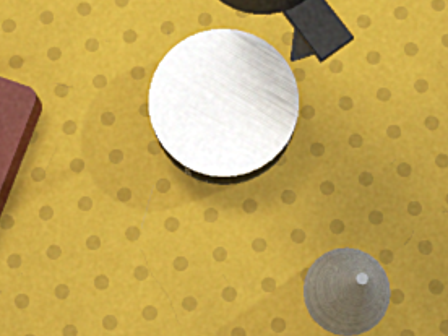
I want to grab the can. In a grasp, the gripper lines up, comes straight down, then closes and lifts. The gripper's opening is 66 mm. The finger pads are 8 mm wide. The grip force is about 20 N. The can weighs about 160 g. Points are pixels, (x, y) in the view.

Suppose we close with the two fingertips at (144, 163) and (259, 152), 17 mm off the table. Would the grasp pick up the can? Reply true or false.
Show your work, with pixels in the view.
Way in: a finger hits the can at (259, 141).
Answer: false
